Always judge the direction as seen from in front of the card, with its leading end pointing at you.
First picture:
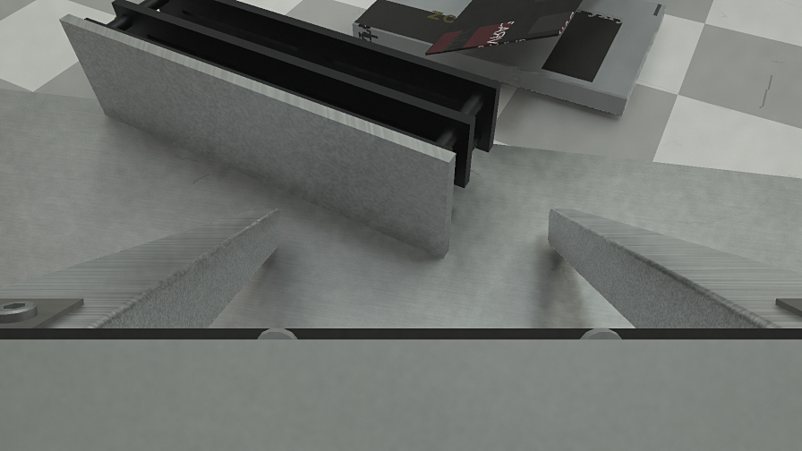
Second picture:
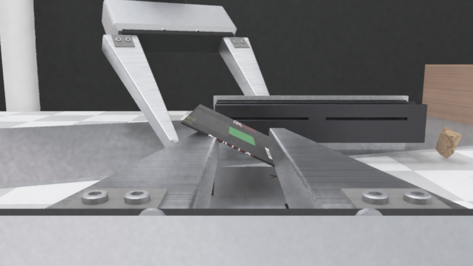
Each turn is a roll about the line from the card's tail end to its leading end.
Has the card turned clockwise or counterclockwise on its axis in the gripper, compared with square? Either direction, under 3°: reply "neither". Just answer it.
counterclockwise
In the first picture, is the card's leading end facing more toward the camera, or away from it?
toward
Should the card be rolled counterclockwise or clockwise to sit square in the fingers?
clockwise
